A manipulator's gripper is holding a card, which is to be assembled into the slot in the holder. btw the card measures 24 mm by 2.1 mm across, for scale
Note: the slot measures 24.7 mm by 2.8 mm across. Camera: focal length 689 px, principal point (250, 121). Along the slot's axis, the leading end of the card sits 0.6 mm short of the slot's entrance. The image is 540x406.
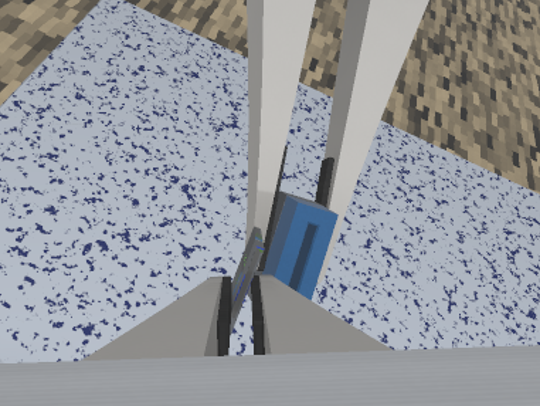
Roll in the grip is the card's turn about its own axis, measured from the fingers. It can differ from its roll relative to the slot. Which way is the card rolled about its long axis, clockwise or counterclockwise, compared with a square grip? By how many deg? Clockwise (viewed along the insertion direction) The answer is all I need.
23° clockwise
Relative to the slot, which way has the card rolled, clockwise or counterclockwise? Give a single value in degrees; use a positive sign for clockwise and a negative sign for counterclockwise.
4
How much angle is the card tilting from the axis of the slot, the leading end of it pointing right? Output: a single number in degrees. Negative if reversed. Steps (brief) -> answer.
Leading end at (241, 266)
30 mm back along its center line: (241, 293)
If it were straight, that would be at (262, 297)
The difference has a component of 20.7 px left
At about 4.11 px/mm, that's 20.7 / 4.11 = 5.0 mm
Its back end leans asin(5.0 / 30) = 10° that way, so its leading end points right
Answer: 10
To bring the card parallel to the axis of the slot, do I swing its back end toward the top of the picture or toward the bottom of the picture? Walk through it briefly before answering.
Leading end at (241, 266)
30 mm back along its center line: (241, 293)
If it were straight, that would be at (262, 297)
The difference has a component of 5.1 px toward the top of the picture
At about 4.13 px/mm, that's 5.1 / 4.13 = 1.2 mm
Its back end leans asin(1.2 / 30) = 2° that way, so its leading end points toward the bottom of the picture
Answer: down
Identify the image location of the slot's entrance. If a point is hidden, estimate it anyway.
(300, 265)
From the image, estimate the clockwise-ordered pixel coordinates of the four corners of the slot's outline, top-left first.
(308, 223), (317, 226), (291, 308), (282, 305)
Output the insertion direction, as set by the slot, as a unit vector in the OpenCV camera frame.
[-0.18, -0.04, 0.98]
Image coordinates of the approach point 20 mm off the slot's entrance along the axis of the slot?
(319, 284)
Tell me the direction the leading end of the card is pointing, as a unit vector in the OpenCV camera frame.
[-0.01, 0.00, 1.00]
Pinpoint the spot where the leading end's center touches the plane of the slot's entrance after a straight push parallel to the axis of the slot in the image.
(241, 266)
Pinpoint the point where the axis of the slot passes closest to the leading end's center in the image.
(300, 266)
